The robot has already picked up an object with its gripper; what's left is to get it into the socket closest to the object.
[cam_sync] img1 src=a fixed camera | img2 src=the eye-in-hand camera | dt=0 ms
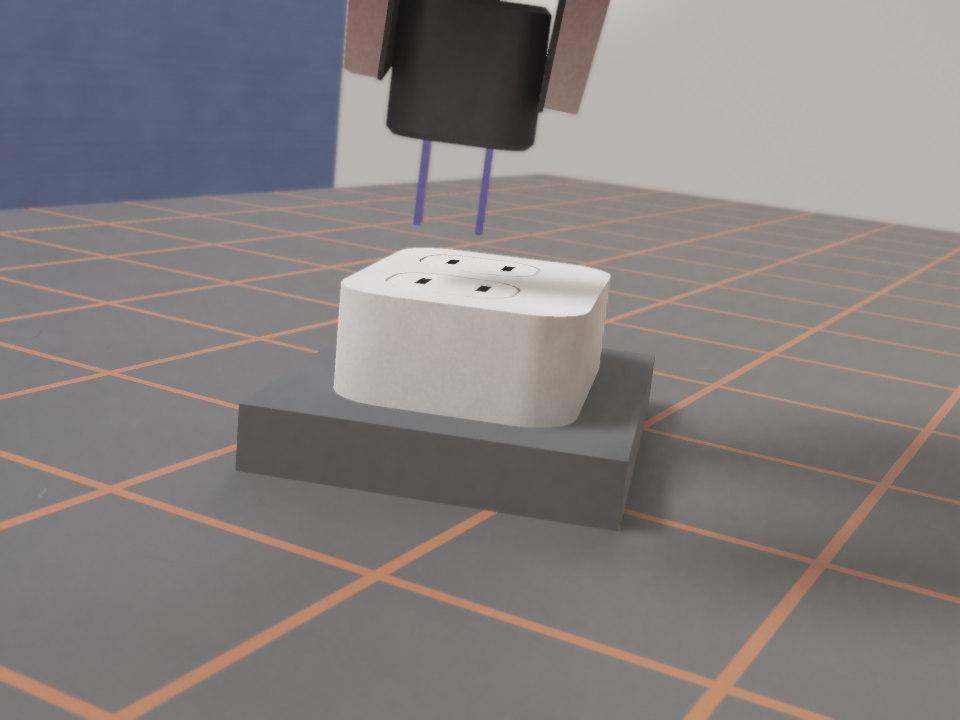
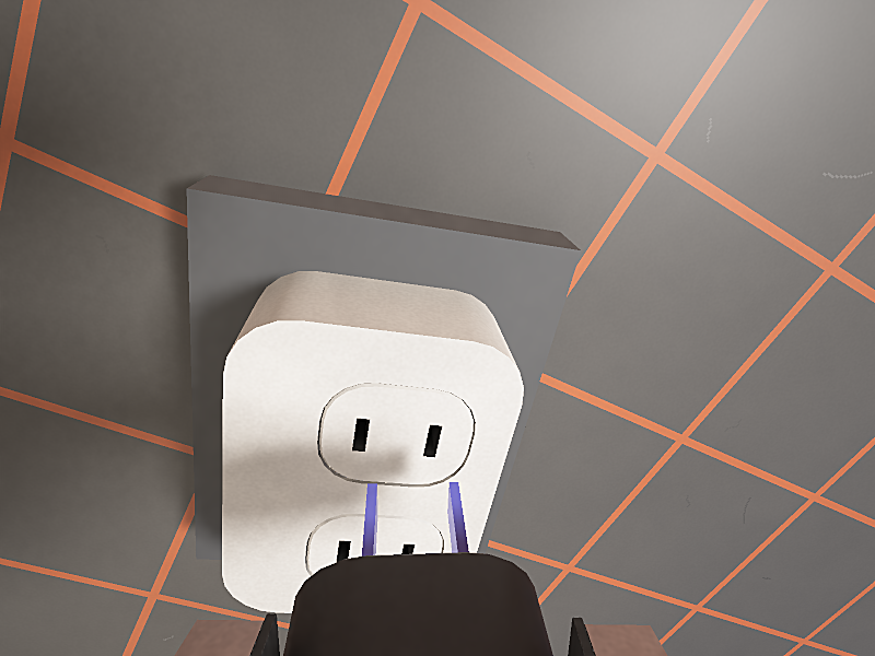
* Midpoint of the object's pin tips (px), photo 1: [448, 228]
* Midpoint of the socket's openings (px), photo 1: [453, 284]
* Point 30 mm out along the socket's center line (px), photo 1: [467, 137]
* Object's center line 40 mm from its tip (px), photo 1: [473, 29]
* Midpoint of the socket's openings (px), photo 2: [397, 438]
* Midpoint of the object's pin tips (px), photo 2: [413, 496]
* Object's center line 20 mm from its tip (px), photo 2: [416, 613]
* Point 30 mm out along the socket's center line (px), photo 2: [404, 593]
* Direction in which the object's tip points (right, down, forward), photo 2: [-0.07, -0.42, 0.90]
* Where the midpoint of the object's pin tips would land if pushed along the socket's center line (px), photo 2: [409, 451]
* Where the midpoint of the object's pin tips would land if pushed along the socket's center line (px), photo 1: [443, 281]

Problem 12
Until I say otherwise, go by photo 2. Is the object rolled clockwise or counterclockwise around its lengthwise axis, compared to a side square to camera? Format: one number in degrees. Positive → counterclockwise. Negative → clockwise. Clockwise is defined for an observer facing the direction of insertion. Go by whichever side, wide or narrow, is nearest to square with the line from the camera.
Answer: -2

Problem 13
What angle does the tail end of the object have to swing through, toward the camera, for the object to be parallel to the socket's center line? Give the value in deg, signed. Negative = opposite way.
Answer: -2

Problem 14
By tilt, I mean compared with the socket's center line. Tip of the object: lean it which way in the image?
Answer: Left

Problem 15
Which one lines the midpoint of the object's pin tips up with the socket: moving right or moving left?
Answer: Left

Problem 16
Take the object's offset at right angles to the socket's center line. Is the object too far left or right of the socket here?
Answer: right

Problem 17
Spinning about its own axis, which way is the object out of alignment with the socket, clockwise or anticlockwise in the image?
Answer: It's out anticlockwise.

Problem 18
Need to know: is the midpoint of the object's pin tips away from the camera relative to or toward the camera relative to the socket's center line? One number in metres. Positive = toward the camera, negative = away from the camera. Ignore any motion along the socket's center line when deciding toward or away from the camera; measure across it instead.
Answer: -0.003

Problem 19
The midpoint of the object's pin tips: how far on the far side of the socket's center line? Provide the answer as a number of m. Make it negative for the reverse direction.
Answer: 0.003

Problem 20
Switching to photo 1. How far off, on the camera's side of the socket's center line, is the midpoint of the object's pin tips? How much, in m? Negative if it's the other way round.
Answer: -0.003
